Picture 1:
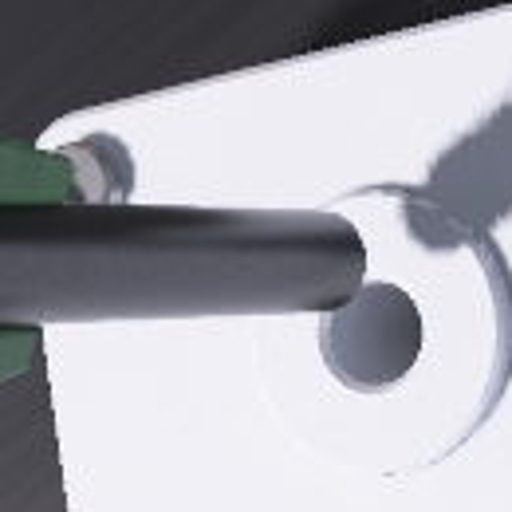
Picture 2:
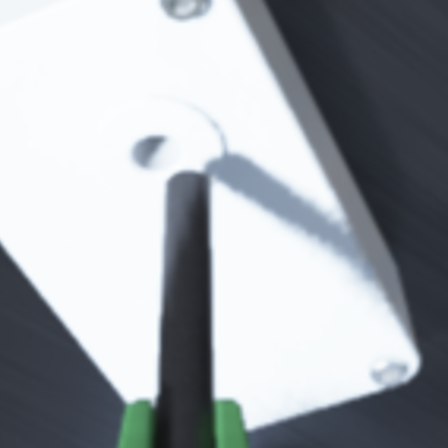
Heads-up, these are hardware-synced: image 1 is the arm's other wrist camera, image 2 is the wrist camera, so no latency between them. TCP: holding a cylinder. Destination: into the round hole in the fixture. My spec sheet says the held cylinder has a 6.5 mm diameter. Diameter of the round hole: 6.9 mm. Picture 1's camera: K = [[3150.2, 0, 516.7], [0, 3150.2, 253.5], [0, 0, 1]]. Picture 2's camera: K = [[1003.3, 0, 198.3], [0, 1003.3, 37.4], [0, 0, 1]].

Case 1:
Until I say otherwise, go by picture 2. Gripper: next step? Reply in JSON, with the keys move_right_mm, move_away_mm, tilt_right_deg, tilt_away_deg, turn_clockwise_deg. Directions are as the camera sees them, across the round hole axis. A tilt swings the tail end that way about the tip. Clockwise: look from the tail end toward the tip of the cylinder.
{"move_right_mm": -4.3, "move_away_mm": 1.0, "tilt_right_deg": 1, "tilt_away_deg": -4, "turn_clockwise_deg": 0}
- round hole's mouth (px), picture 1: (371, 332)
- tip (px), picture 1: (319, 261)
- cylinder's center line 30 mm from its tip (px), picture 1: (85, 262)
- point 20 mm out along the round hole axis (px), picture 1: (214, 329)
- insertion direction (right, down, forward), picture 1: [0.43, 0.03, 0.90]
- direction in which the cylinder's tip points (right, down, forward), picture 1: [0.37, 0.00, 0.93]
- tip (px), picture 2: (188, 186)
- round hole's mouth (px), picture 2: (156, 156)
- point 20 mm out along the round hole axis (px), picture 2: (153, 260)
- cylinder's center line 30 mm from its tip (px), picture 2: (185, 384)
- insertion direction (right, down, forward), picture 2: [-0.02, -0.54, 0.84]
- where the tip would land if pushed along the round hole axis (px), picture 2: (187, 150)
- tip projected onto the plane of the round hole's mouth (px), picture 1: (374, 264)
